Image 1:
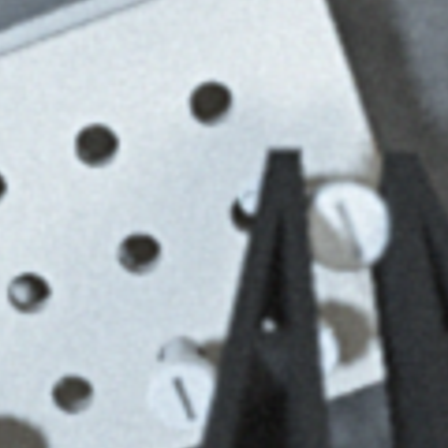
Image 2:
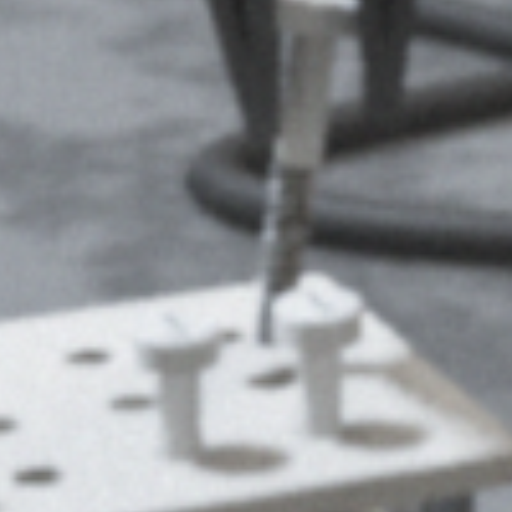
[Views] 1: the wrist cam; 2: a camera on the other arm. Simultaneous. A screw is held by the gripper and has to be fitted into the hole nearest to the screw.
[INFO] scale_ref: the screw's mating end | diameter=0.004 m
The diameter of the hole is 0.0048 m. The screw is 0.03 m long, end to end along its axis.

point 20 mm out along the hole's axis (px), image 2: (262, 156)
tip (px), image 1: (256, 194)
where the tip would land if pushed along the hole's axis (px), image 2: (272, 370)
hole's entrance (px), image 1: (252, 213)
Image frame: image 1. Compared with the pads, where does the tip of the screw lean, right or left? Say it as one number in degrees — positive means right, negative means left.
-11
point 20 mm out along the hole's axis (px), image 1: (270, 276)
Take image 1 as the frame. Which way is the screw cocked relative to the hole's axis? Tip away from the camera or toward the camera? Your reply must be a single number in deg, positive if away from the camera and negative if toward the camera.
7
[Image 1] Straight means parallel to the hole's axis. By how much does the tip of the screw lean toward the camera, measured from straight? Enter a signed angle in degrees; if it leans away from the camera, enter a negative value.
-7°
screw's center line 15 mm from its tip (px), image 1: (298, 210)
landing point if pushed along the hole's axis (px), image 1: (254, 188)
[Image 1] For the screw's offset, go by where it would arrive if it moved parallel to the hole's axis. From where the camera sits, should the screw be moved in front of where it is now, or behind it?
behind
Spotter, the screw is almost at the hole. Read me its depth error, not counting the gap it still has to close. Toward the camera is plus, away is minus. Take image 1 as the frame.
+2.5 mm
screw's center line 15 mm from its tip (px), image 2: (295, 174)
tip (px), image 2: (271, 346)
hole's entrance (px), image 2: (269, 381)
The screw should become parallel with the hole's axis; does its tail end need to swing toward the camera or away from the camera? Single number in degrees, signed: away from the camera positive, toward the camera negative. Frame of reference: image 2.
-10
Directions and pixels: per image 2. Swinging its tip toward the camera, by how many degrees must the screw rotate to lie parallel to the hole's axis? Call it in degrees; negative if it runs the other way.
-10
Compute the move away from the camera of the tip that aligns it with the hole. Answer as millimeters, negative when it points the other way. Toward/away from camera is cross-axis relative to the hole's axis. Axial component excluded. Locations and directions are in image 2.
-2.7
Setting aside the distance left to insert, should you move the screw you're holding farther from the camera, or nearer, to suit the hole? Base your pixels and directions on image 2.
Nearer
